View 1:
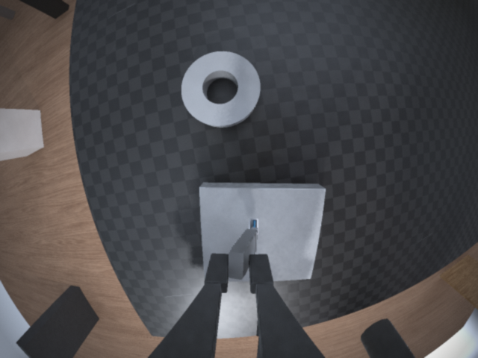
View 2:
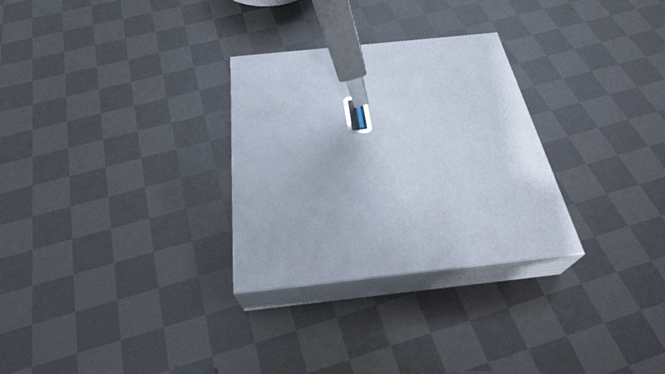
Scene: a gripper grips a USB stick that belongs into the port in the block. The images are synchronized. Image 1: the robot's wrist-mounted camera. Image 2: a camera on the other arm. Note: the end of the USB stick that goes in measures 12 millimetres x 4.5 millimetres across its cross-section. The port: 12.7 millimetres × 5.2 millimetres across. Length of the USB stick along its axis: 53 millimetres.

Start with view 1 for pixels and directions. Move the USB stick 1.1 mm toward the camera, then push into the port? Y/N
No. Swing the USB stick's back end 12° right and 11° away from the camera, pivoting on its leading end. Then make that move, and slide it straight in.
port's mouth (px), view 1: (253, 227)
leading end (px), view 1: (254, 235)
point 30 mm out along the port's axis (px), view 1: (256, 246)
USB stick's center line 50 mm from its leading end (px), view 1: (237, 263)
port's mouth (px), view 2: (357, 114)
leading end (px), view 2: (359, 93)
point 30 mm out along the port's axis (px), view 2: (361, 46)
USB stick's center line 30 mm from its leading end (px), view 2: (333, 7)
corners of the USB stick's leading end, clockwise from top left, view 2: (349, 82), (363, 78), (369, 104), (354, 108)
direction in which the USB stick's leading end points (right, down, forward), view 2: [0.26, 0.58, 0.77]
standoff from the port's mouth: 11.8 mm
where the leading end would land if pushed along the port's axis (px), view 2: (357, 117)
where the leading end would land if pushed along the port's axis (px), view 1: (253, 228)
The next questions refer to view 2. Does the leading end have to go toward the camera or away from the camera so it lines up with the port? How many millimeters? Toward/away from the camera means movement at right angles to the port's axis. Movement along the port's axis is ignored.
away, 1.1 mm
